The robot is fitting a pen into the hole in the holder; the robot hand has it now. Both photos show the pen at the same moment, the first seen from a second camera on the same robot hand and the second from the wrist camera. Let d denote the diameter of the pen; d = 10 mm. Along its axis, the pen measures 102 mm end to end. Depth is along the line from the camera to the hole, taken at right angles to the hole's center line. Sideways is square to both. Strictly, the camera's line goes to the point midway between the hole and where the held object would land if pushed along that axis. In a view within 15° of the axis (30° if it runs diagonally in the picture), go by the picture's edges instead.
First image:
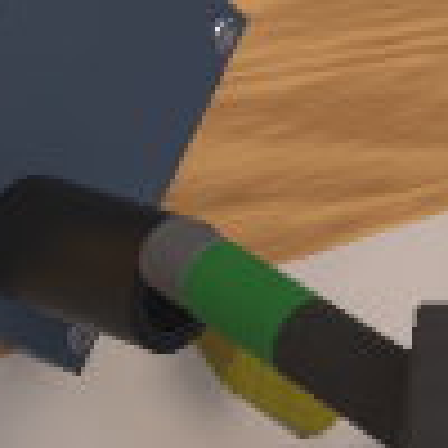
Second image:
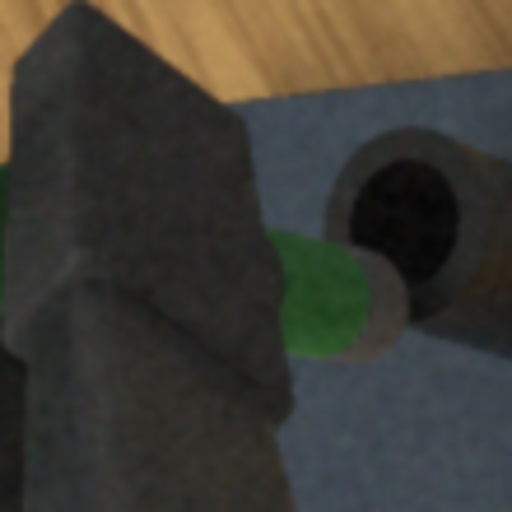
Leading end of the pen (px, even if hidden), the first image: [168, 249]
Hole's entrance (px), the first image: [179, 286]
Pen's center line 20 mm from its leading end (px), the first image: [264, 311]
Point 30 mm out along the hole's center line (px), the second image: [211, 155]
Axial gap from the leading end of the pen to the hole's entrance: 2.4 mm
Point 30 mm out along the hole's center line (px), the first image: [359, 347]
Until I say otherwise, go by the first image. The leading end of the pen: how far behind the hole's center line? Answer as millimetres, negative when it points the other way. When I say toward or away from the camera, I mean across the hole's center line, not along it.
-7.2
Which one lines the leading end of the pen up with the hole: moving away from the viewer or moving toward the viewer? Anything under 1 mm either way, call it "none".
Away
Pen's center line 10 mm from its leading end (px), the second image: [317, 298]
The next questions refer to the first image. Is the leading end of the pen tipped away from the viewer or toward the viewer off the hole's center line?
Away
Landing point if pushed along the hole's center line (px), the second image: [375, 310]
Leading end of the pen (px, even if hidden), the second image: [360, 306]
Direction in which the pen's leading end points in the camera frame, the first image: [-0.70, -0.27, 0.66]
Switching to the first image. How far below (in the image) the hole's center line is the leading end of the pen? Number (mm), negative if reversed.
-4.1
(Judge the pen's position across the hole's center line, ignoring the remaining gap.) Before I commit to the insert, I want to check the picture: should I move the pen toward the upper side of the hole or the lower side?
Move it toward the lower side in the picture.
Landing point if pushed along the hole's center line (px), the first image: [155, 244]
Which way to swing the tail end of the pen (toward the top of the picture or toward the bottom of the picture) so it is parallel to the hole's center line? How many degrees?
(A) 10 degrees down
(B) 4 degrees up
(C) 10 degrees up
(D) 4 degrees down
C
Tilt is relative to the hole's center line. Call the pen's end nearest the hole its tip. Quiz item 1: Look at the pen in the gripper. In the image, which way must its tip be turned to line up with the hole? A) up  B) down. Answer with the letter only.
B
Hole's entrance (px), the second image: [403, 223]
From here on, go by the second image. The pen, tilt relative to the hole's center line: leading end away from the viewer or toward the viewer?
Away
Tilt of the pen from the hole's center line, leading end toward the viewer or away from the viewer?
Away
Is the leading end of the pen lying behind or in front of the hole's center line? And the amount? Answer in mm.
0.5 mm behind
